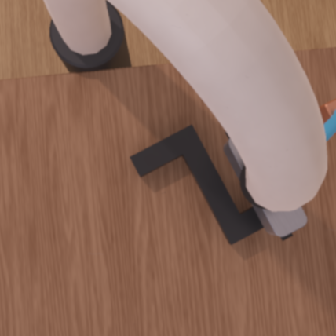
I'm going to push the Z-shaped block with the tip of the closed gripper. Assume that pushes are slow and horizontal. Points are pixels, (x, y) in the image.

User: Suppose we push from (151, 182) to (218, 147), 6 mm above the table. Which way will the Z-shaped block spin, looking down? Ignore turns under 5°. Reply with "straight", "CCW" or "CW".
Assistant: CW
